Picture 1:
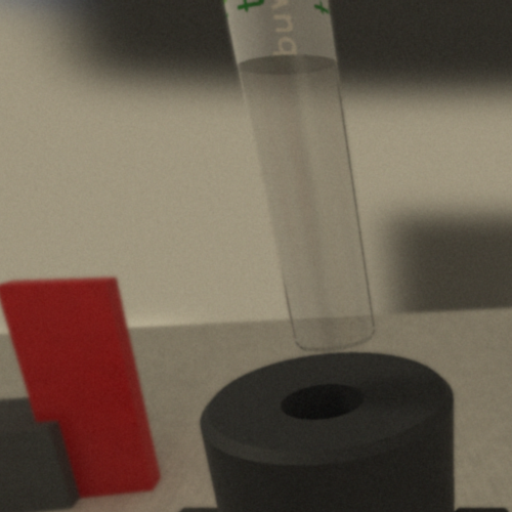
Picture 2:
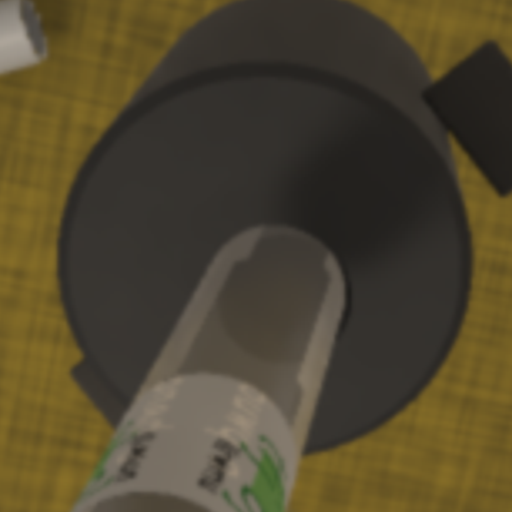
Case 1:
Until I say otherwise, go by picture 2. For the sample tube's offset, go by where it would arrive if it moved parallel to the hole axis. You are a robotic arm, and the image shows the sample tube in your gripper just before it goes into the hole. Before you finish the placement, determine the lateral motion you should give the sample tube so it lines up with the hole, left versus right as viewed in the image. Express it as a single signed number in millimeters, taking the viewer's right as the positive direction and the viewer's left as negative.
+1 mm
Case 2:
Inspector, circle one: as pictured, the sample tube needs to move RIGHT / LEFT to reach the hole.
Right
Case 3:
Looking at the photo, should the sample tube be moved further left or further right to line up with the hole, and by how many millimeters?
Further right, 1 mm
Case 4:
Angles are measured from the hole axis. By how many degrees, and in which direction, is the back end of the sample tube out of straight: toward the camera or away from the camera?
3°, away from the camera
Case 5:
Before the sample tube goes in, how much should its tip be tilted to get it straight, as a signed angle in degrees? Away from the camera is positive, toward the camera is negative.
+3°
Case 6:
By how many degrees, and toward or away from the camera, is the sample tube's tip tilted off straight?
3 degrees, toward the camera.
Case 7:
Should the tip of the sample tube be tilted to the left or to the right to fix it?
The tip should be tilted to the left.
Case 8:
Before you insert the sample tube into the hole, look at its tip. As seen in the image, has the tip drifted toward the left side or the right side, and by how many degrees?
The right side, 4 degrees
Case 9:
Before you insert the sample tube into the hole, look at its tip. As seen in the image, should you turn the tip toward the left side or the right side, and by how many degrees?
The left side, 4 degrees
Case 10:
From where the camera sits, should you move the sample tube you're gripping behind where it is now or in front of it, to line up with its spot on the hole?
Behind
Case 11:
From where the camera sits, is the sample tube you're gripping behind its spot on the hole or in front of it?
In front
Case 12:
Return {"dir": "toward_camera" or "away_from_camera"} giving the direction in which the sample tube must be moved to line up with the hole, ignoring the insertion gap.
{"dir": "away_from_camera"}
